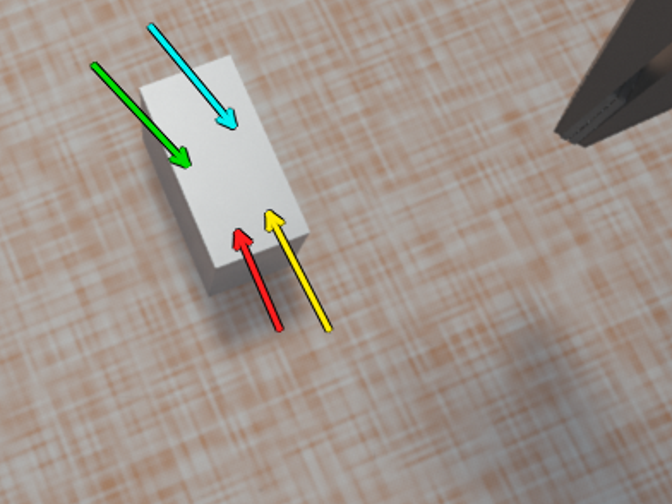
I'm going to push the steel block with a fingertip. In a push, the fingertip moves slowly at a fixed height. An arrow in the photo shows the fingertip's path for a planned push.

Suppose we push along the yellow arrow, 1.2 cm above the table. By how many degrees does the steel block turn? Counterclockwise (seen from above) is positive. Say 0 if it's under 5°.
18

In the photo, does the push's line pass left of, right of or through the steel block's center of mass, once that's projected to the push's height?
Right of it

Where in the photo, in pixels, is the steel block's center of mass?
(218, 181)

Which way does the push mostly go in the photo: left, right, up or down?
up

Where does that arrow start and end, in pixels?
From (328, 329) to (269, 213)
